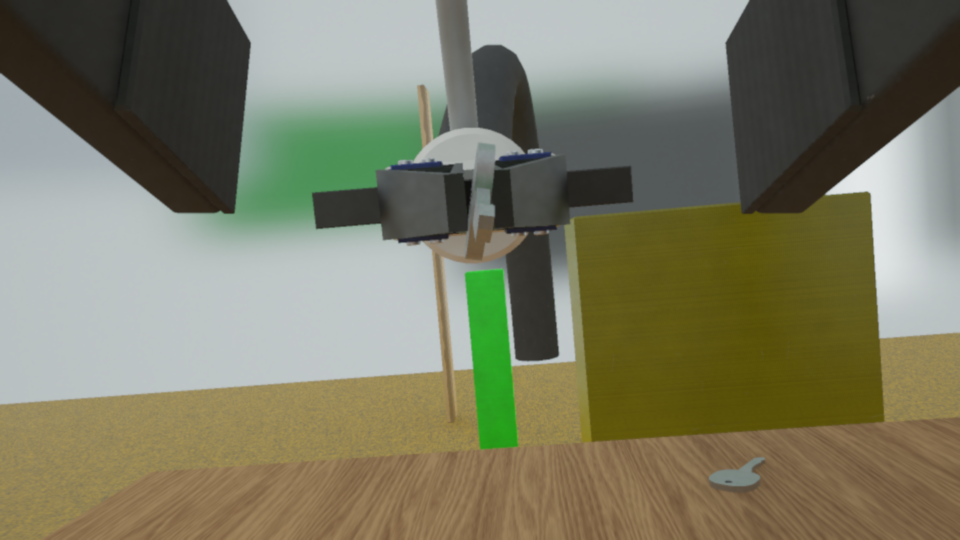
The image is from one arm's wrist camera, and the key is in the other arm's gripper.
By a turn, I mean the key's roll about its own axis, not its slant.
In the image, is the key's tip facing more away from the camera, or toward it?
Toward

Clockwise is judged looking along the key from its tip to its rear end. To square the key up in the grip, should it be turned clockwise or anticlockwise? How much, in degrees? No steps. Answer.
12° anticlockwise
